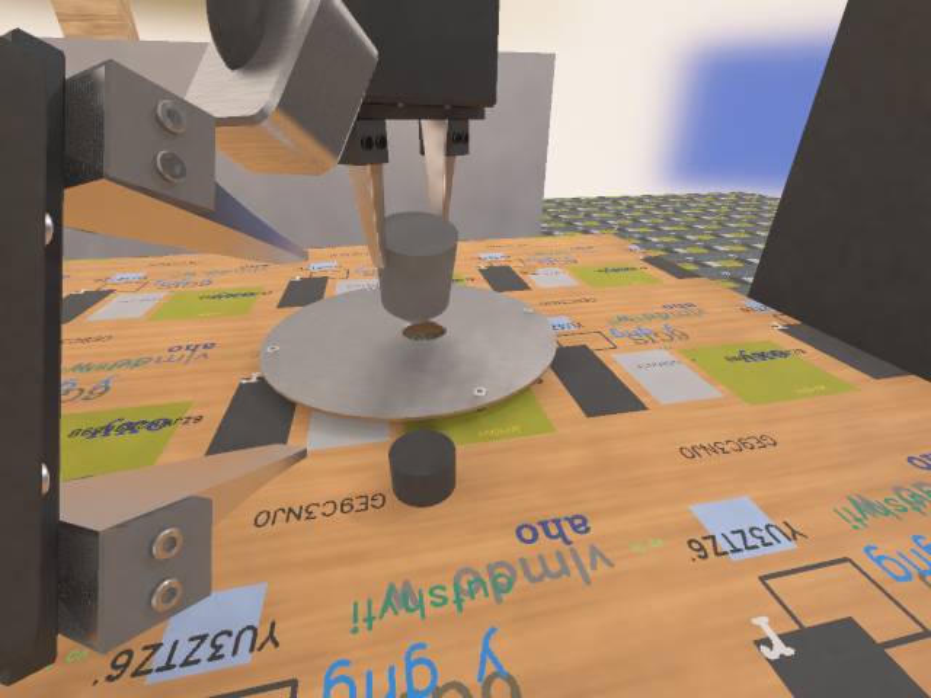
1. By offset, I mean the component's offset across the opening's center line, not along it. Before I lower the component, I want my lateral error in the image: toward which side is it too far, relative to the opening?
The left.
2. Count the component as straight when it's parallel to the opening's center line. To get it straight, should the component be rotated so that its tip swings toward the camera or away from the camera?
Toward the camera
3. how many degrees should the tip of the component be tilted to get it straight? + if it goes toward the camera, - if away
+17.5°
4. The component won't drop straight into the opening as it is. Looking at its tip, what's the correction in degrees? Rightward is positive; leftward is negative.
+3.5°
